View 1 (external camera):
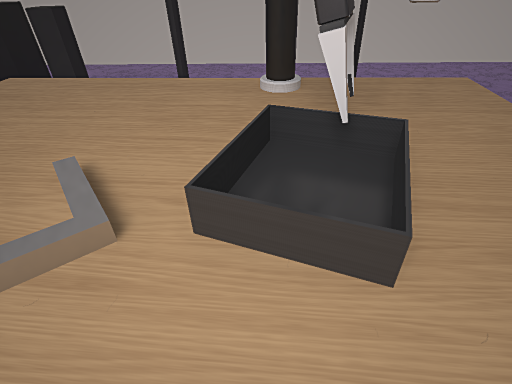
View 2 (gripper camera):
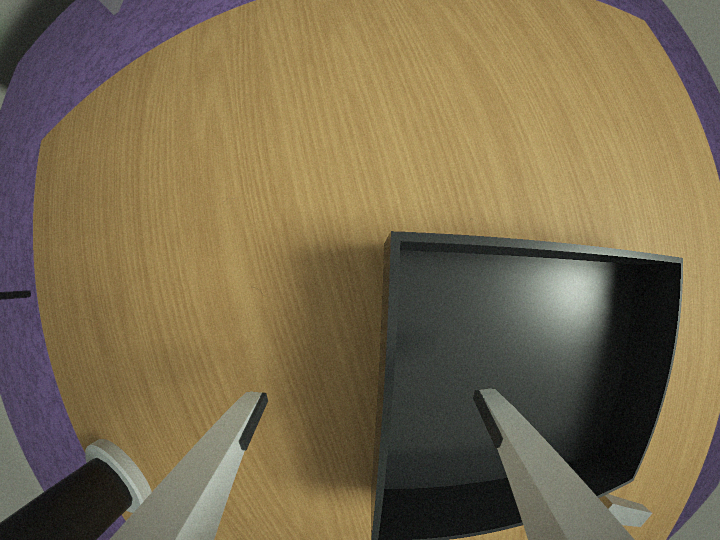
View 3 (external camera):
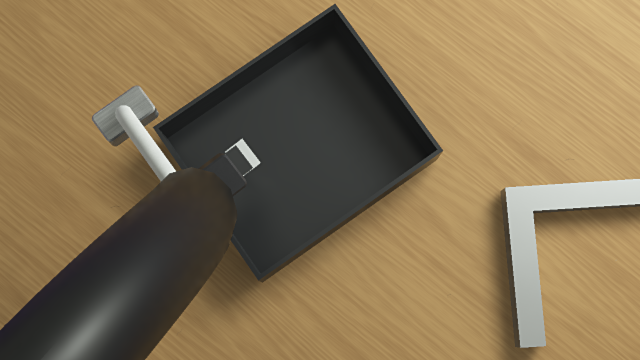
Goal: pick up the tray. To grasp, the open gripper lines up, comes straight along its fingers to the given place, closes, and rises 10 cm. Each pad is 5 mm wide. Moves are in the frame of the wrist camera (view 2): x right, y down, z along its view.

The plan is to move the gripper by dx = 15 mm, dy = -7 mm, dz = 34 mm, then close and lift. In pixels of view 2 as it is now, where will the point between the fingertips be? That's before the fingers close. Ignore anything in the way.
(396, 360)

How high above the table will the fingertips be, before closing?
25 mm

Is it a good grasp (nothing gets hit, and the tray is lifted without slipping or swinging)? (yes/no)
yes

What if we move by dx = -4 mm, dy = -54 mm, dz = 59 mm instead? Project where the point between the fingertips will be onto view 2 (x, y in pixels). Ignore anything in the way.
(361, 272)

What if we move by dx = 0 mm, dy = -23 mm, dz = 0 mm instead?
(371, 349)

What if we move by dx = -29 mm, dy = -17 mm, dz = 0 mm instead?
(300, 361)

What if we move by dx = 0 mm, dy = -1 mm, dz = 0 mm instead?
(370, 398)

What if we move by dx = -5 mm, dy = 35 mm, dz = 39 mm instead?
(359, 424)

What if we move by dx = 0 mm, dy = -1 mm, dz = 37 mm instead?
(367, 369)
